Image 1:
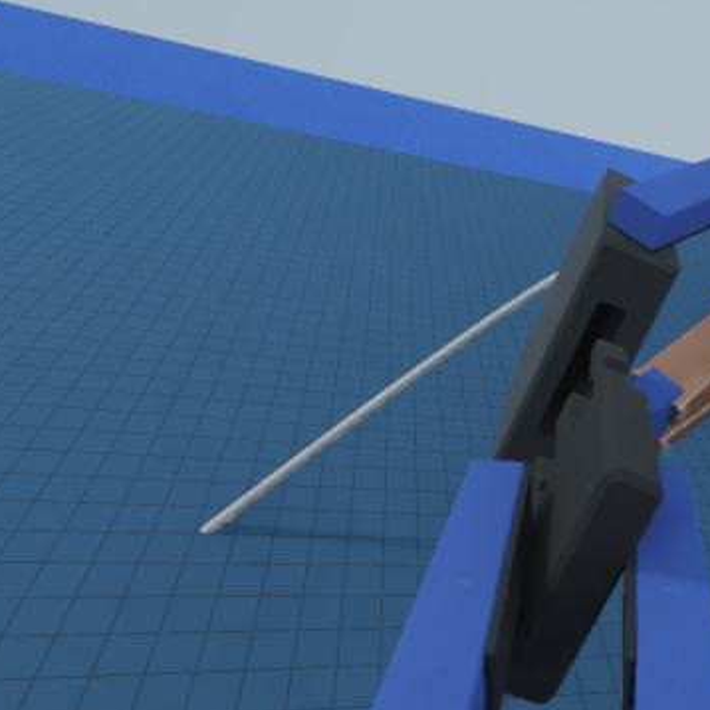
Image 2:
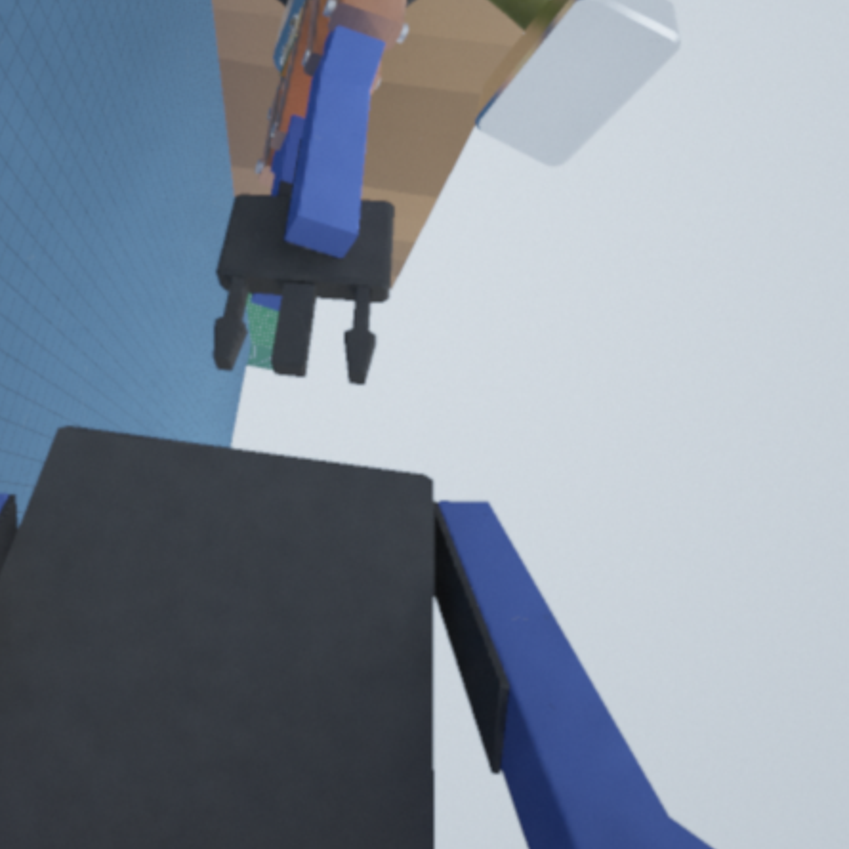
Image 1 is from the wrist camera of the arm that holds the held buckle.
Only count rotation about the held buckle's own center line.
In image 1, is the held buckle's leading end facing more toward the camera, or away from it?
Away

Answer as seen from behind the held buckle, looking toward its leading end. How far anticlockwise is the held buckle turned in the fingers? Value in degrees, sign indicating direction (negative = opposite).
-24
